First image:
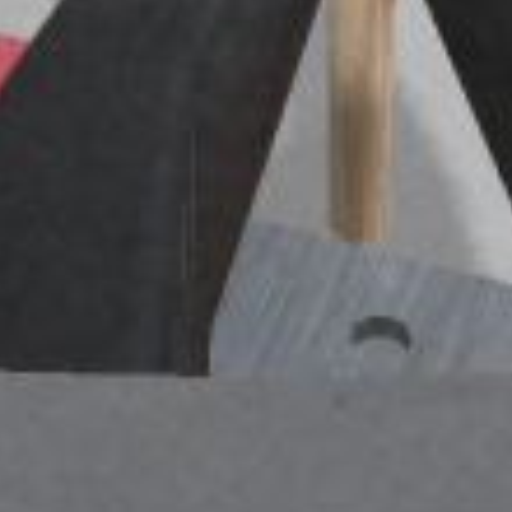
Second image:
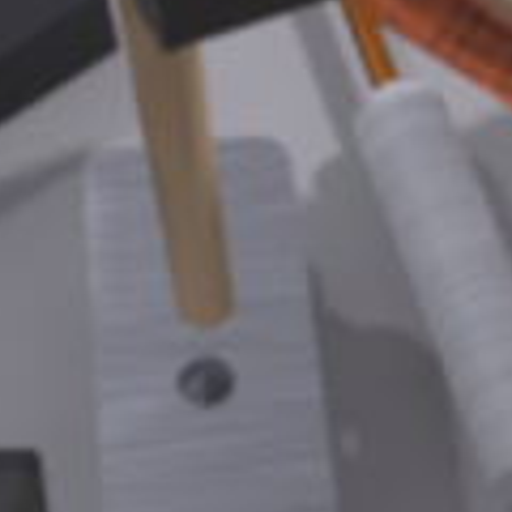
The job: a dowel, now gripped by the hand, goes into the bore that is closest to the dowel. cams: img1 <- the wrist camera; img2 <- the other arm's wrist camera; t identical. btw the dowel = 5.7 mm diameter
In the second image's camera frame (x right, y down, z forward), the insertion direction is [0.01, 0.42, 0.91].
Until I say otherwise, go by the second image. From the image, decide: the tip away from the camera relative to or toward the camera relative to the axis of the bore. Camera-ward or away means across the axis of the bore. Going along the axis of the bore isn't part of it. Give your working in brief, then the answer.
The second image: tip at [205, 305], bore at [206, 381]
The first image: tip at [358, 223], bore at [380, 339]
Let g be the gap along the axis, d the offset away from the second image's camera, and s the offset to the right in the second image
s ≈ 1.2 mm
In the second image it looks 7.4 mm out along the axis: 0.5 g + 0.86 d - 0.01 s = 7.4
In the first image it looks 11.3 mm out along the axis: 0.63 g - 0.19 d - 0.75 s = 11.3
Solving: g = 18.7 mm, d = -2.2 mm
Answer: toward
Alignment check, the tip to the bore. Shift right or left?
left
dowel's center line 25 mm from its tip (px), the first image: [361, 28]
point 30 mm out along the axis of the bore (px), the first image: [387, 136]
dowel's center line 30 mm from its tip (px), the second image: [171, 99]
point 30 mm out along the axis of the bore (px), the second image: [177, 218]
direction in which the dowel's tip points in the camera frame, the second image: [0.01, 0.42, 0.91]
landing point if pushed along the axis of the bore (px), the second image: [220, 398]
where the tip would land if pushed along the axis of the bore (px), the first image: [355, 342]
